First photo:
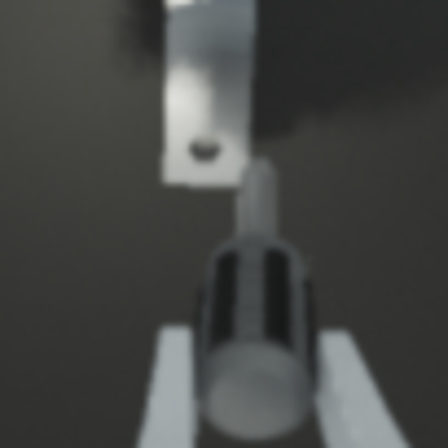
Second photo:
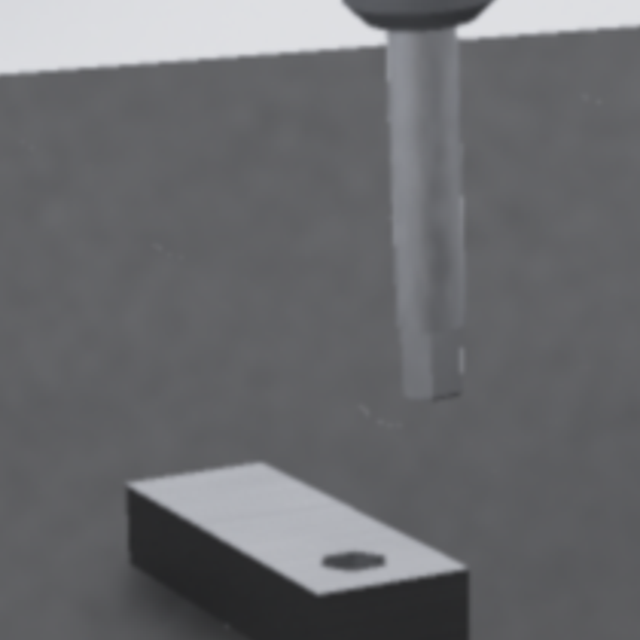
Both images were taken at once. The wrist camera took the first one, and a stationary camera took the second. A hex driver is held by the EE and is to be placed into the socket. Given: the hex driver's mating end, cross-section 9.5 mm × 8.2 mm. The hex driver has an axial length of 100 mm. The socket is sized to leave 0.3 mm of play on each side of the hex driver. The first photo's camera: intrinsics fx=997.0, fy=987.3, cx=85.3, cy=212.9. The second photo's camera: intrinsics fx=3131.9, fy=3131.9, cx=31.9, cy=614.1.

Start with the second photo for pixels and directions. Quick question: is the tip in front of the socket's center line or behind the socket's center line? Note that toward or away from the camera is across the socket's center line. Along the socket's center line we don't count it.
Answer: Behind
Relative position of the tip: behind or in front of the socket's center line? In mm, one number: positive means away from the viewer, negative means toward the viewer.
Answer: 8
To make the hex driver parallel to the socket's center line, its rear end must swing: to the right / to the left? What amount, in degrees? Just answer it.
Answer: 1.3° right
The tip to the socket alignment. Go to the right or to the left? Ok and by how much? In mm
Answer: 11 mm left
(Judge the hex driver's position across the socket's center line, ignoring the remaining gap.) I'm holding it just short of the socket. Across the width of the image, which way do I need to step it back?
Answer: To the left.
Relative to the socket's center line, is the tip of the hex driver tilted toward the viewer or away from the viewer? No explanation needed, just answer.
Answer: Away
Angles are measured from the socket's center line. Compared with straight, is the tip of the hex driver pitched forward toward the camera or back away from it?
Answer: The tip is pitched back away from the camera.
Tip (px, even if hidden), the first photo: (258,171)
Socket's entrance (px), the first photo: (204,148)
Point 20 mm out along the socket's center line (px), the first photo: (205,173)
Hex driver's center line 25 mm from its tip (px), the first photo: (257,214)
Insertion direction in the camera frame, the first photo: [0.11, -0.39, 0.91]
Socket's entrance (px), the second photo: (353,561)
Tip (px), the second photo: (433,391)
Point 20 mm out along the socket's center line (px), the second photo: (351,422)
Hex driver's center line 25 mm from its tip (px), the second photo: (427,217)
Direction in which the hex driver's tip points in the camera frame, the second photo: [0.08, 0.92, 0.38]
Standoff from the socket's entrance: 22 mm
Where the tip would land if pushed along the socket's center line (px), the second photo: (435,543)
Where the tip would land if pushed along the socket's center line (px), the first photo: (254,144)
